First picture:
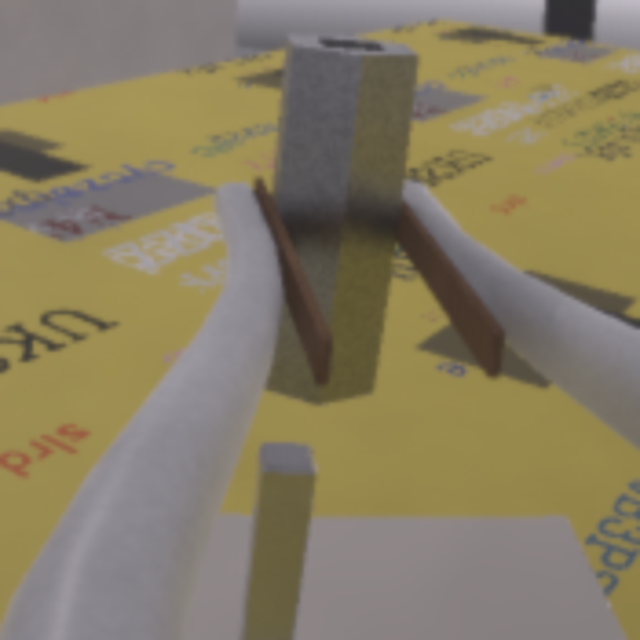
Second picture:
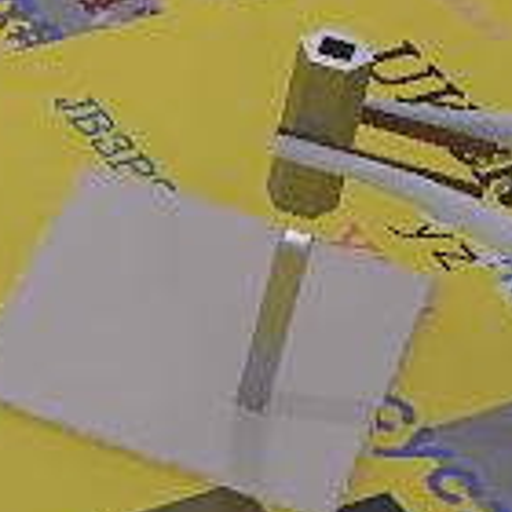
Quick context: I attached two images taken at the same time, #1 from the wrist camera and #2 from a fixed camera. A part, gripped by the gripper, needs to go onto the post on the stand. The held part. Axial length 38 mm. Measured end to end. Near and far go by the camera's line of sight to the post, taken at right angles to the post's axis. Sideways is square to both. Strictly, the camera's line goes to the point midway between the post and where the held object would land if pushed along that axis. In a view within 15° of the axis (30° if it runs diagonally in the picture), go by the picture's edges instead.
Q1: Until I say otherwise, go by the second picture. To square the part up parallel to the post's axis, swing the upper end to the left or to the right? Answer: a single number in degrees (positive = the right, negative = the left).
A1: 1
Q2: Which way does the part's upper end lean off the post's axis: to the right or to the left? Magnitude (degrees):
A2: Left, 1 degree
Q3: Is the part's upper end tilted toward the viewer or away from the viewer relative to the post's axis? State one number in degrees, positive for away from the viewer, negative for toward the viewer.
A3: 2
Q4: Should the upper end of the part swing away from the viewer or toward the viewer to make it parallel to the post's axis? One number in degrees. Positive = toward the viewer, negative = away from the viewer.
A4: 2
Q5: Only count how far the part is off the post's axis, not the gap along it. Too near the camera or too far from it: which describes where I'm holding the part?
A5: Too far from it.
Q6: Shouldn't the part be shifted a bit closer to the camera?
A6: Yes
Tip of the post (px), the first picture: [288, 453]
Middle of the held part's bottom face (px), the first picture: [311, 377]
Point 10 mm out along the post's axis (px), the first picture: [296, 376]
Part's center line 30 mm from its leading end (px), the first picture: [343, 118]
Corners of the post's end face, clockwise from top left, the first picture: [264, 441], [309, 443], [312, 465], [266, 464]
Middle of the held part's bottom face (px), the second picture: [301, 198]
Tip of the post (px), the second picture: [296, 239]
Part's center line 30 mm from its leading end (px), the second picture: [329, 81]
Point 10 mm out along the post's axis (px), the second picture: [306, 203]
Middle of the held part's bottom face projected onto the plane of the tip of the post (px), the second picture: [292, 231]
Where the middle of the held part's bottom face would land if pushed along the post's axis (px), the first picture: [303, 447]
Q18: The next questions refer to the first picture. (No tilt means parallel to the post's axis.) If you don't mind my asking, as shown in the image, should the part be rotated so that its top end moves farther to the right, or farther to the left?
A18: Its top end should move 2° farther to the left.
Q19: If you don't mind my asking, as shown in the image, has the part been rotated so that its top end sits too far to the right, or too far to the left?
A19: Its top end sits 2° too far to the right.
